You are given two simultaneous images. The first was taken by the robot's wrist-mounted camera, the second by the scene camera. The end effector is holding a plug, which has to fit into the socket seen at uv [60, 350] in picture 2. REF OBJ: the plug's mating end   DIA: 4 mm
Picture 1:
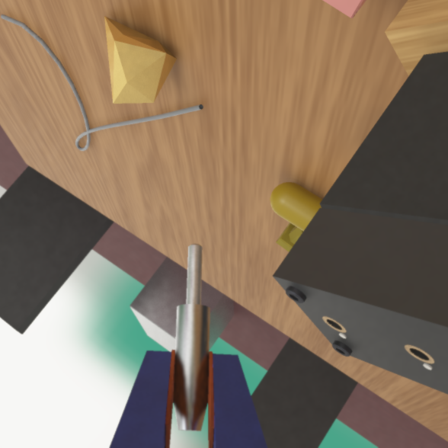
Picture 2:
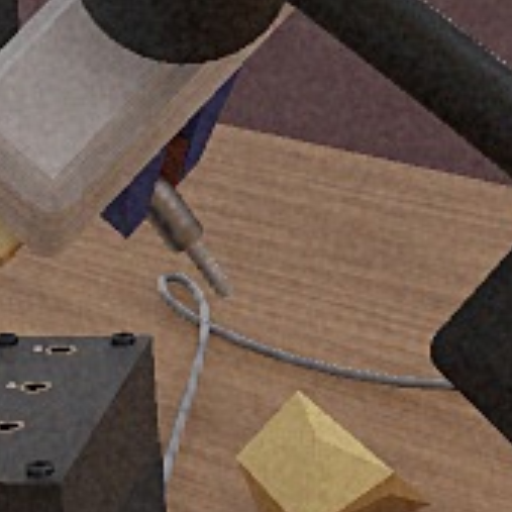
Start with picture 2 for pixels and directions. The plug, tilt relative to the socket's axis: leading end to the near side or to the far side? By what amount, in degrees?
far side, 20°
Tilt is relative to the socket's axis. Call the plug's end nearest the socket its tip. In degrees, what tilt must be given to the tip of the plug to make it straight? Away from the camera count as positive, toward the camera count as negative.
-20°
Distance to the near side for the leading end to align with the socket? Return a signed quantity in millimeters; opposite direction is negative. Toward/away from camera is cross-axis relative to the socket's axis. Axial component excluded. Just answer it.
21.1
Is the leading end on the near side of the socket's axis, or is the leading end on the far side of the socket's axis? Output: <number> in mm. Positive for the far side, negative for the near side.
21.1
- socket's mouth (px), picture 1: (334,324)
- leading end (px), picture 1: (195,245)
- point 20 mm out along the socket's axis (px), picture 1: (294,386)
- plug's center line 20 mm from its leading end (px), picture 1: (193,315)
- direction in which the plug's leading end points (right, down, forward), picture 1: [0.06, -0.93, 0.36]
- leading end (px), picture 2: (226,293)
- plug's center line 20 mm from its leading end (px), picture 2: (181,231)
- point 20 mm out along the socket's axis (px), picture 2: (54,261)
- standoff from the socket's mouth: 4.0 mm
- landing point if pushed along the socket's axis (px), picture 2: (227,310)
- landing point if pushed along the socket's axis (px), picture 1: (203,234)
